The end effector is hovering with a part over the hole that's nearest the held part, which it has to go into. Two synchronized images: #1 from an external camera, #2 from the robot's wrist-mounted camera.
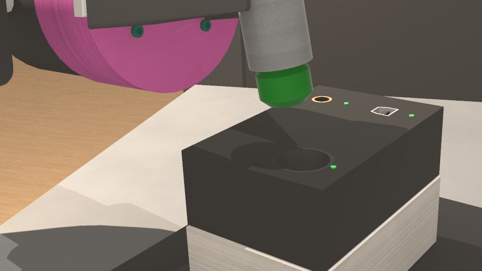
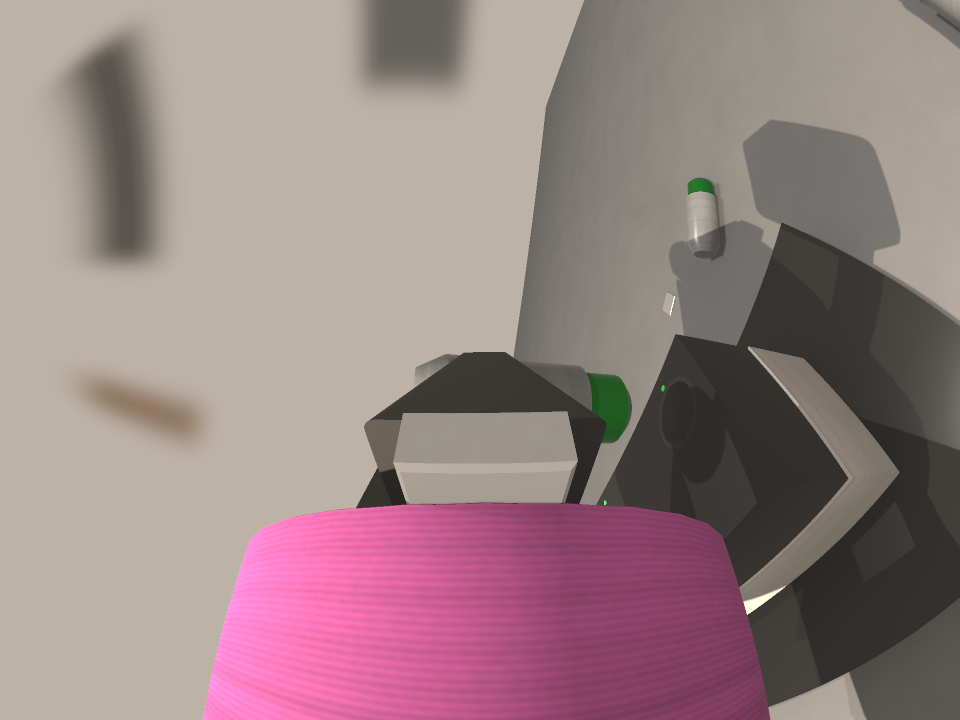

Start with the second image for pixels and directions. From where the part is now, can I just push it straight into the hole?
Not yet. Swing the part's back end 3° toward the top of the picture and 8° further from the camera, pivoting on its tip. Move the part 0.7 mm toward the top of the picture and 5.0 mm further from the camera. Then push it straight in.
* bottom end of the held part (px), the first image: (287,102)
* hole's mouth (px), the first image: (302,159)
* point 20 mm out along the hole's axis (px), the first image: (302,106)
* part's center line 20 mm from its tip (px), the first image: (277,45)
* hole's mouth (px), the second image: (676,412)
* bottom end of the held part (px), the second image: (619,409)
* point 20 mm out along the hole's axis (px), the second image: (618,406)
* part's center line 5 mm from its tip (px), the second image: (603,408)
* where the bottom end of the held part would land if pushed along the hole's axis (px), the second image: (684,415)
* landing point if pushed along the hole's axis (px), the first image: (288,159)
